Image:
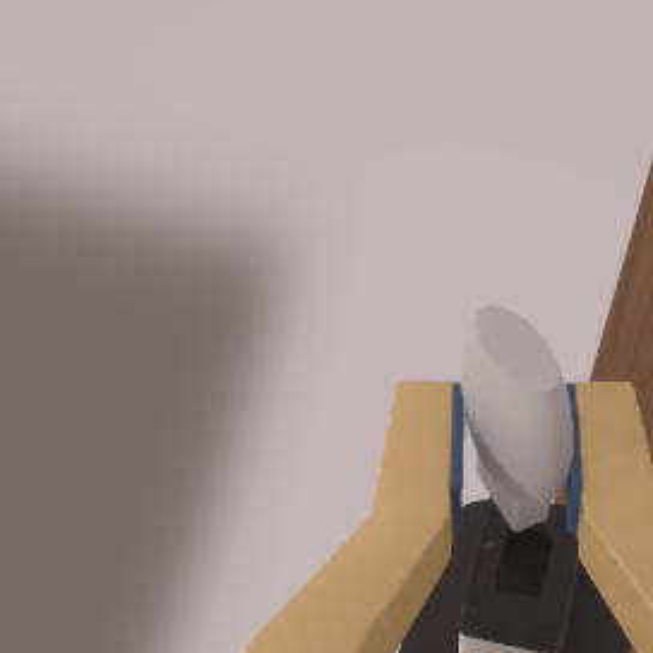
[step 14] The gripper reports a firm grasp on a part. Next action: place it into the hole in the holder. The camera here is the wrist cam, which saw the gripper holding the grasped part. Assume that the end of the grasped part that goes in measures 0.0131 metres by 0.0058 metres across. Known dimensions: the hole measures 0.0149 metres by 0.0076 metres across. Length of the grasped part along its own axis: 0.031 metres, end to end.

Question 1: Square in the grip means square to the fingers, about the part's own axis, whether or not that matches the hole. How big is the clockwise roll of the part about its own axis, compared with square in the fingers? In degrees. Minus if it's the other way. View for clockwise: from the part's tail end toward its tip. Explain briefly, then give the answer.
Across its tip, its midline runs from (495, 503) to (527, 490)
Square in the fingers, that would run from (493, 496) to (529, 496)
So it's rolled about 27° counterclockwise
Answer: -27
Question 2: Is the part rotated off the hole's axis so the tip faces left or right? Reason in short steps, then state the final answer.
Tip at (511, 496)
30 mm back along its center line: (516, 352)
If it were straight, that would be at (528, 359)
The difference has a component of 13.3 px left
At about 7.67 px/mm, that's 13.3 / 7.67 = 1.7 mm
Its tail end leans asin(1.7 / 30) = 3° that way, so its tip points right
Answer: right
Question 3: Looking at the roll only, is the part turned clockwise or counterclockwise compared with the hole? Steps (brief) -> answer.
Across its tip, its midline runs from (495, 503) to (527, 490)
Matched to the hole, that would run from (493, 493) to (529, 499)
So it's rolled about 39° counterclockwise
Answer: counterclockwise
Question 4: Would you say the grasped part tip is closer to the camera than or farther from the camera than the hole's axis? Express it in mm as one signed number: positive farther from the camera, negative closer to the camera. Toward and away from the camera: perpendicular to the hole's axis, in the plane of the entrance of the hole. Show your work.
Tip at (511, 496), hole at (525, 555)
Gap along the axis ≈ 12.2 mm
Pushed straight in, it lands at (505, 541)
Its miss has a component of 10.4 px farther from the camera
Scale that way ≈ 5.2 px/mm
Offset = 10.4 / 5.2 = 2.0 mm
Answer: 2.0
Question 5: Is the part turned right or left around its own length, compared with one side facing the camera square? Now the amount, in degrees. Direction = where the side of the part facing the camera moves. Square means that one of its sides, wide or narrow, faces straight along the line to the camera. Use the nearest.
right, 29°
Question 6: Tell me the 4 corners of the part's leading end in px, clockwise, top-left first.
(476, 475), (508, 462), (547, 519), (514, 532)
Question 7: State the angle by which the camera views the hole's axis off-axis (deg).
34°
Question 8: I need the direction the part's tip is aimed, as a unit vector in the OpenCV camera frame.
[0.02, 0.66, 0.75]
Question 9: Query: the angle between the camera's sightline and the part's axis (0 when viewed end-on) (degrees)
39°
